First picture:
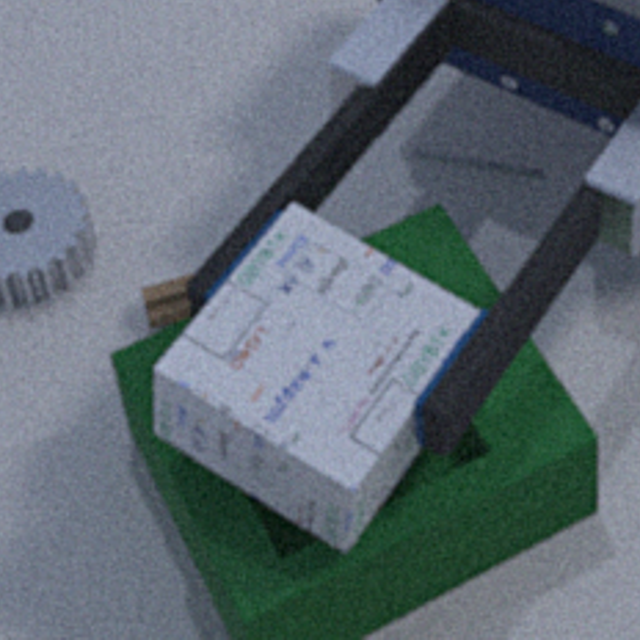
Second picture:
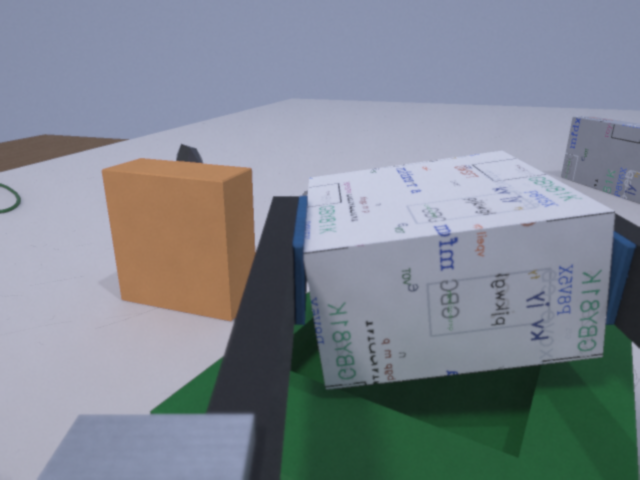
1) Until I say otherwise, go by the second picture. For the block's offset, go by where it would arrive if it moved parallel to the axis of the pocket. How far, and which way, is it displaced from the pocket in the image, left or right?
2.5 mm right

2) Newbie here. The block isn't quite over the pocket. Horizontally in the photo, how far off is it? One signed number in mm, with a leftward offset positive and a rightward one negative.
-2.5 mm

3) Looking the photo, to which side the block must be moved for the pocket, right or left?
Left

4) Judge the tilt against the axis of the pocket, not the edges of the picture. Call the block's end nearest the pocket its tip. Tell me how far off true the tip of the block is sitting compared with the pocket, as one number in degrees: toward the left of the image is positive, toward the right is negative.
-8.5°

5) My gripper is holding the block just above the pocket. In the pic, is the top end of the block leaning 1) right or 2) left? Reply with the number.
2

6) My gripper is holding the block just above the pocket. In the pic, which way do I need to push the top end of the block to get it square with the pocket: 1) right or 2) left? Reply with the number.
1

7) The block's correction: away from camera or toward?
Toward the camera.

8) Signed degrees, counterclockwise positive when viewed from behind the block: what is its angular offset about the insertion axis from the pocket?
+30.2

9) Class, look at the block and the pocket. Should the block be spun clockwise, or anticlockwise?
clockwise

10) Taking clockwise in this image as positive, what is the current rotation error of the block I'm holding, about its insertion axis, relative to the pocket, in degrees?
-30.2°

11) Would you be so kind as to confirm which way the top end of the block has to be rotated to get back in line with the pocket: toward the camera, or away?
Away

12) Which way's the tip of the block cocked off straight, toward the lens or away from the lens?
Away
